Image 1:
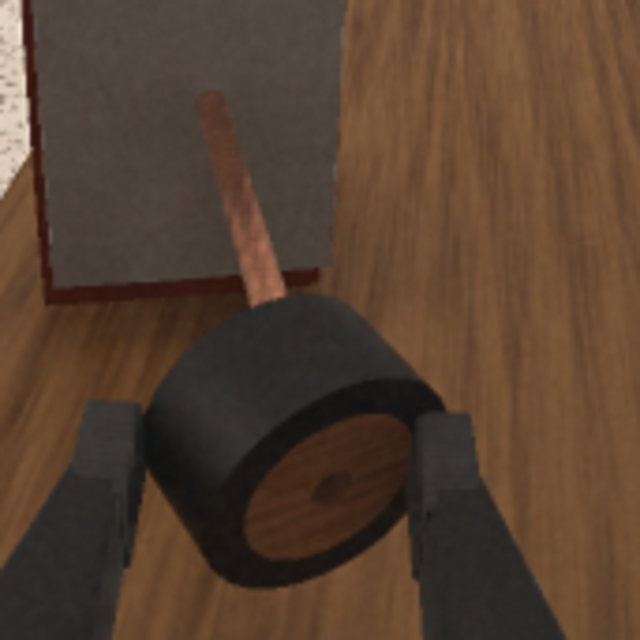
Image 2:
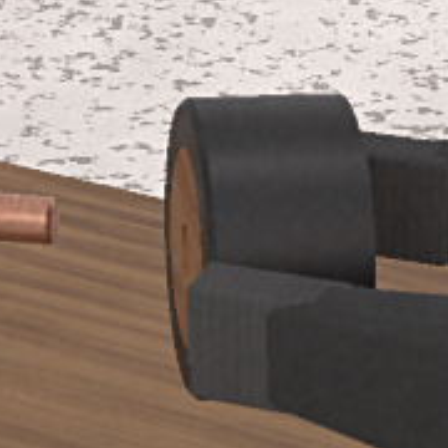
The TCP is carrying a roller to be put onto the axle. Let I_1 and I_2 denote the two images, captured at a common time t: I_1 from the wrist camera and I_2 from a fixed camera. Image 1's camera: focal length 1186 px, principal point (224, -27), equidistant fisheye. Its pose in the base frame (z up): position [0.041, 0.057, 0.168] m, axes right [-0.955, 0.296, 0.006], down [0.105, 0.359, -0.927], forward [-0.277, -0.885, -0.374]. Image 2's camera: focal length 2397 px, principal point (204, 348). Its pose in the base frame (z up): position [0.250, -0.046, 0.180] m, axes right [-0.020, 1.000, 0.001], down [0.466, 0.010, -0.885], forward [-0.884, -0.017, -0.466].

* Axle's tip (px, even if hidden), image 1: (274, 319)
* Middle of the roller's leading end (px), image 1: (258, 398)
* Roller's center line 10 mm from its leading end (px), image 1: (297, 446)
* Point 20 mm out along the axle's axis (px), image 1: (302, 412)
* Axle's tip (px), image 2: (55, 221)
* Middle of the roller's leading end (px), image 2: (185, 249)
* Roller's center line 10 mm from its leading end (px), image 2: (270, 246)
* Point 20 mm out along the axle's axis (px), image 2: (222, 233)
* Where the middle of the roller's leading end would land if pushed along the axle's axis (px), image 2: (45, 239)
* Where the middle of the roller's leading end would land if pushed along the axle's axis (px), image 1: (238, 322)

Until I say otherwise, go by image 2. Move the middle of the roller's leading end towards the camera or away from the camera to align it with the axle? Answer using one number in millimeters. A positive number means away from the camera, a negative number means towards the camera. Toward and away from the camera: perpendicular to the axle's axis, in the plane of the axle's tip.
4.7

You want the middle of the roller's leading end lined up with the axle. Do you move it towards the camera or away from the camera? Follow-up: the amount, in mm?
4.7 mm away

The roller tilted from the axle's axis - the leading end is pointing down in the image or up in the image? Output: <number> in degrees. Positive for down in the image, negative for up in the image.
7

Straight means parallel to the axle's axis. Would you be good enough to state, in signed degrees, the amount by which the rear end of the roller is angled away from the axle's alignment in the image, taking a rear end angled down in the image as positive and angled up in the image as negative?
-7°

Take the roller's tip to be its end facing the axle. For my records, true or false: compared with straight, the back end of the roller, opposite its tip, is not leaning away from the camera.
False

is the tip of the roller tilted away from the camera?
no

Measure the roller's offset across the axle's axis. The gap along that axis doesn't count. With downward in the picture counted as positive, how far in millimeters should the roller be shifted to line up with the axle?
-2.2 mm

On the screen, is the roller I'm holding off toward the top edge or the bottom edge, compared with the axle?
bottom

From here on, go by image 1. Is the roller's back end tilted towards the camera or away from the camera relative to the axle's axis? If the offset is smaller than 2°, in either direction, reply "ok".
Away

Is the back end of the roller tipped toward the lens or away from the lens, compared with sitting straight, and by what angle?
Away from the lens, 6°
